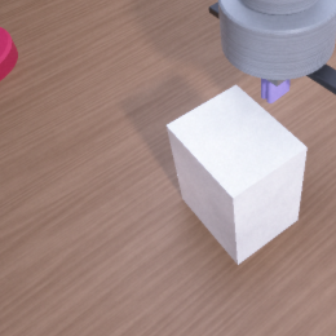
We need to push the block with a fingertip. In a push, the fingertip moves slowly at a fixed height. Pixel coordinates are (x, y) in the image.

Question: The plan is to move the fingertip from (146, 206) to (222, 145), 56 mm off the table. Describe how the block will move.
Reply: It slides, and turns clockwise by about 25° (seen from above).
